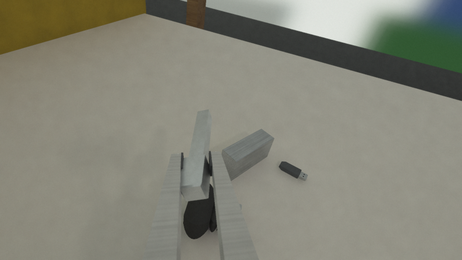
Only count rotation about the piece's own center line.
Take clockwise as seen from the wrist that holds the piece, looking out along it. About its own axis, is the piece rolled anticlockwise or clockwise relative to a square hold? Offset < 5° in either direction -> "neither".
anticlockwise
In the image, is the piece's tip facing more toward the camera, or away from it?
away
